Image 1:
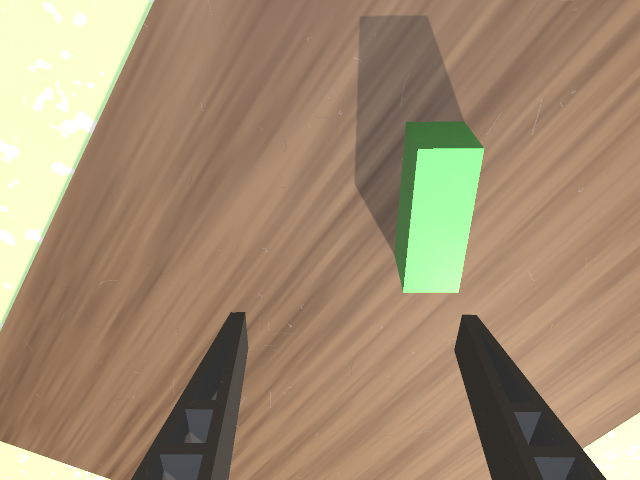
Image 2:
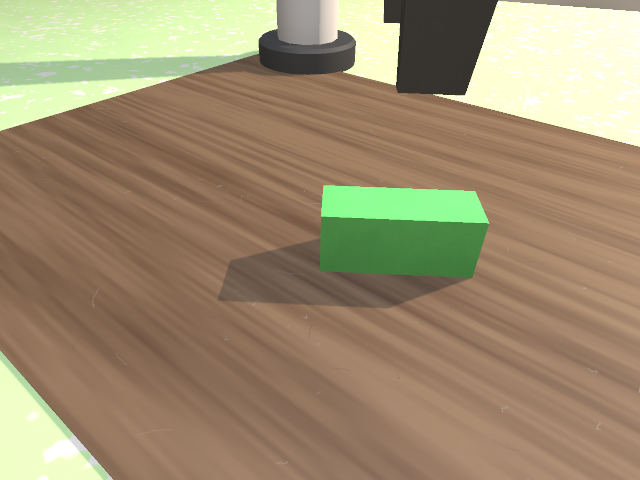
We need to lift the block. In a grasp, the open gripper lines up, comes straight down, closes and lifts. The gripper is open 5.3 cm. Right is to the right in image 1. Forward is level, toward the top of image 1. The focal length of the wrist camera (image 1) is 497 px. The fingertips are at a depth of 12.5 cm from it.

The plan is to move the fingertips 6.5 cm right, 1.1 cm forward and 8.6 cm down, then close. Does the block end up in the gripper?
No

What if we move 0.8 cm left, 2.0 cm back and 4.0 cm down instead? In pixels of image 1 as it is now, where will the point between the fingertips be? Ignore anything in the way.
(319, 295)

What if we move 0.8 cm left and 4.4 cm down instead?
(319, 237)
